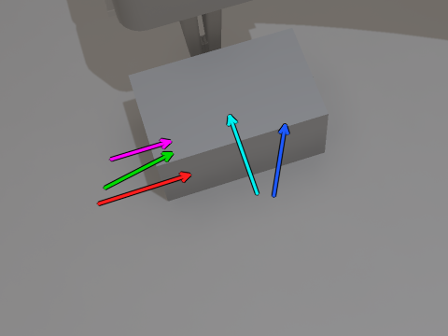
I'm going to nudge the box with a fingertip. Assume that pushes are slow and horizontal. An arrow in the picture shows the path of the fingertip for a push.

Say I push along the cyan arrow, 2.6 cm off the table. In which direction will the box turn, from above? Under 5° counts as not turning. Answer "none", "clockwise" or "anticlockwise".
none
